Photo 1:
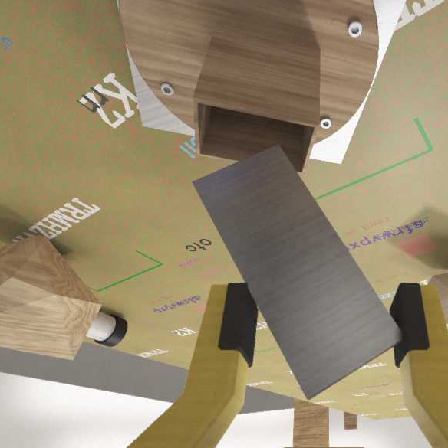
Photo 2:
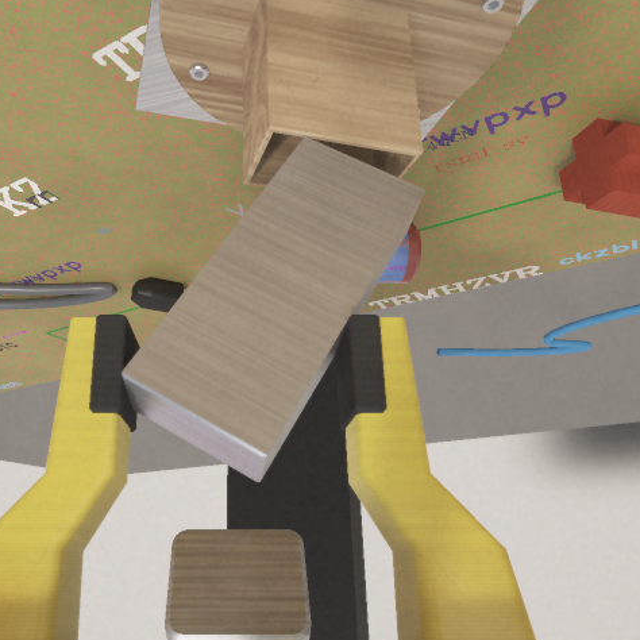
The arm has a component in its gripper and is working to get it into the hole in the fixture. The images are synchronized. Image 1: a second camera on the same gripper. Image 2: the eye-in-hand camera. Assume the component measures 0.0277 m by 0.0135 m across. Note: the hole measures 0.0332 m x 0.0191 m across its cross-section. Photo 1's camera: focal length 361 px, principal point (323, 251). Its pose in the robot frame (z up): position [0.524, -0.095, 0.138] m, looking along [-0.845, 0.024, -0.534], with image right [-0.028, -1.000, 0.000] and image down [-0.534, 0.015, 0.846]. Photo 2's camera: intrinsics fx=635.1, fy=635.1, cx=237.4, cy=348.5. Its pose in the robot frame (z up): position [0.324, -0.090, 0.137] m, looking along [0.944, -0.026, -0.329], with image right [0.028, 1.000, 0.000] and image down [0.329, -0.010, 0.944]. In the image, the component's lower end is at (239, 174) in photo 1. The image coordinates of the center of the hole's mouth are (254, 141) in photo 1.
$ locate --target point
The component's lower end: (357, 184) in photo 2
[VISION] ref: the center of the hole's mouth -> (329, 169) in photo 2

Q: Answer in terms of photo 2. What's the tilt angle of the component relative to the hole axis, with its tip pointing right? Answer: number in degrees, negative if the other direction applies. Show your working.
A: Tip at (357, 184)
50 mm back along its center line: (241, 356)
If it were straight, that would be at (374, 409)
The difference has a component of 125.0 px left
At about 5.39 px/mm, that's 125.0 / 5.39 = 23.2 mm
Its rear end leans asin(23.2 / 50) = 28° that way, so its tip points right
Answer: +28
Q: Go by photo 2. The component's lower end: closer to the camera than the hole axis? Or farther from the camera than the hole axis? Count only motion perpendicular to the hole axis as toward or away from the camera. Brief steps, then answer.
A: Photo 2: tip at (357, 184), hole at (329, 169)
Photo 1: tip at (239, 174), hole at (254, 141)
Let g be the gap along the axis, d the offset away from photo 2's camera, and s the offset to the right in photo 2
s ≈ 6.0 mm
In photo 2 it looks 3.6 mm out along the axis: 0.82 g + 0.57 d - 0.01 s = 3.6
In photo 1 it looks 10.8 mm out along the axis: 0.67 g - 0.67 d + 0.34 s = 10.8
Solving: g = 8.0 mm, d = -5.1 mm
Answer: closer
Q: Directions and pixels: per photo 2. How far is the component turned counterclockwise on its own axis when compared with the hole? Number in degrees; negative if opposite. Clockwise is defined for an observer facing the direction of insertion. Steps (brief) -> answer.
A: Across its tip, its midline runs from (303, 159) to (414, 210)
Matched to the hole, that would run from (307, 149) to (408, 219)
So it's rolled about 14° counterclockwise
Answer: +14
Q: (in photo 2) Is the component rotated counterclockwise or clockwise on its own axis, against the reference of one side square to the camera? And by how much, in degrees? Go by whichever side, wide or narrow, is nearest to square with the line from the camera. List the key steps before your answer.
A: Across its tip, its midline runs from (303, 159) to (414, 210)
Square to the camera, that would run from (306, 150) to (409, 218)
So it's rolled about 13° counterclockwise
Answer: counterclockwise, 13°
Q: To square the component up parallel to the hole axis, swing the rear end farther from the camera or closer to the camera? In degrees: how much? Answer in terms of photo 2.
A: farther, 18°
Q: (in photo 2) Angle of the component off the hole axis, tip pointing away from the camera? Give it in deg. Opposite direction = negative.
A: +18
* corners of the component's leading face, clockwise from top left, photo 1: (193, 180), (276, 144), (279, 169), (204, 203)
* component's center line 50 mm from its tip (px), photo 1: (321, 313)
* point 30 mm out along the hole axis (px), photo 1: (243, 219)
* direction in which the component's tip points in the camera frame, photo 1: [-0.51, -0.81, 0.30]
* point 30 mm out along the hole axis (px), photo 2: (336, 289)
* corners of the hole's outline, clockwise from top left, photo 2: (273, 132), (415, 156), (377, 201), (249, 182)
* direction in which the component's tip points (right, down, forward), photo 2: [0.51, -0.74, 0.44]
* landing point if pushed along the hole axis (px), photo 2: (355, 153)
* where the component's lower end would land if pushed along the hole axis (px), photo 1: (242, 156)
